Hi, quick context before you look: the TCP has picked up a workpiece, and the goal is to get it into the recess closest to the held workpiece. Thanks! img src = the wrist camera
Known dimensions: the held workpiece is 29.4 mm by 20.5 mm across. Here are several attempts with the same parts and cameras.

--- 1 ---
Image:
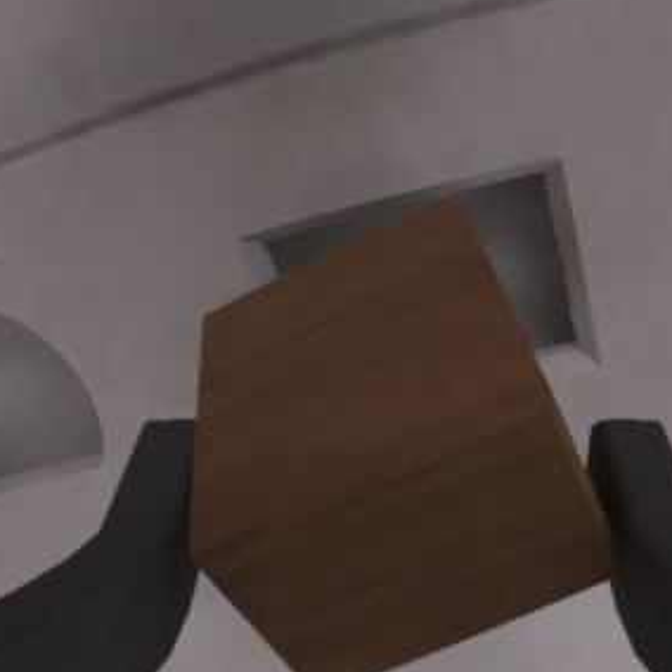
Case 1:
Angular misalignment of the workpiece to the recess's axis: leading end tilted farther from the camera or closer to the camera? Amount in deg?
closer, 2°
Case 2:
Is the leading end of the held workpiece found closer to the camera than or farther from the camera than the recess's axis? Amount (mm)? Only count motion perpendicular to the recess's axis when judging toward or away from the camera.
farther, 1.4 mm
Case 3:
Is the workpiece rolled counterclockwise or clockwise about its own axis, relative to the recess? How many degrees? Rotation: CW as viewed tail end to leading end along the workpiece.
counterclockwise, 10°
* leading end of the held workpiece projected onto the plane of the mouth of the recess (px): (368, 315)

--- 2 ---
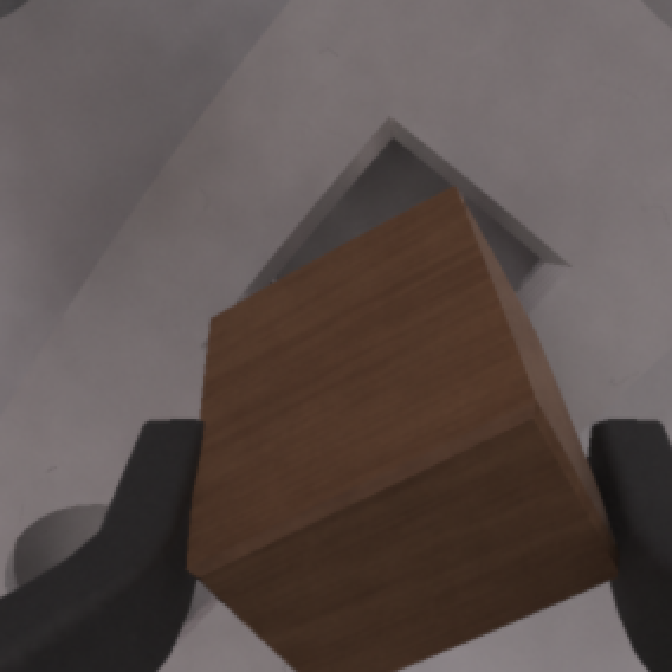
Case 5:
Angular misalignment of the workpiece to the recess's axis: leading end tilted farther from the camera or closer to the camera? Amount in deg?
closer, 6°
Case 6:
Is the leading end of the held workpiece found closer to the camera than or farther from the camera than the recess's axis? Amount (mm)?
closer, 0.5 mm
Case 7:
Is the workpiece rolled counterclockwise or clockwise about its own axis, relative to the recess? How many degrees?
clockwise, 22°
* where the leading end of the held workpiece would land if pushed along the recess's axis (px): (378, 302)

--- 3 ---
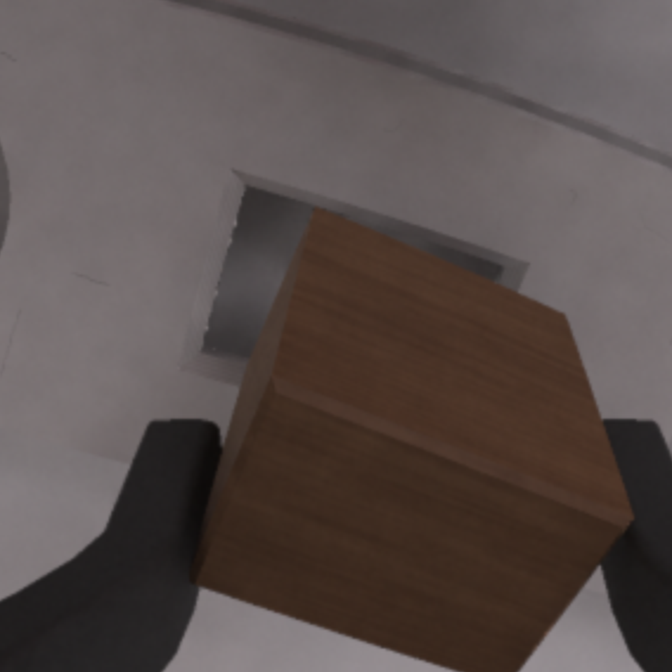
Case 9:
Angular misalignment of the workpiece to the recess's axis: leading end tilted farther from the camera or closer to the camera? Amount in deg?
0°
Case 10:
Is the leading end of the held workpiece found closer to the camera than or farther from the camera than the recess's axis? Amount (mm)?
closer, 1.1 mm
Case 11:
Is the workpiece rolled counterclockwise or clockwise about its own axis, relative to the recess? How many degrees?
clockwise, 6°
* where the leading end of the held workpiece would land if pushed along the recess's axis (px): (403, 310)
